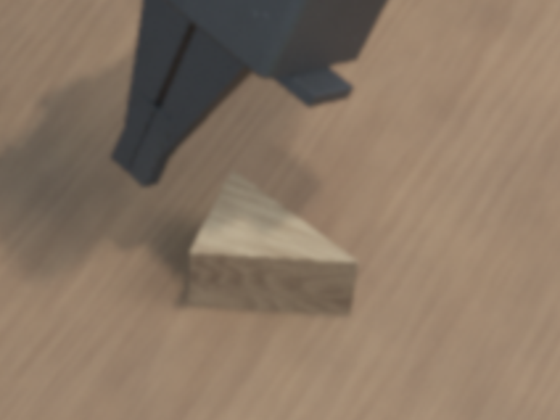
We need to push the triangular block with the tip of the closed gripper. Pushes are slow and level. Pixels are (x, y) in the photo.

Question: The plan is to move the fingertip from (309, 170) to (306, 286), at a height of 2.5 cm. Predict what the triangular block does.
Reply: It slides, and turns clockwise by about 35° (seen from above).
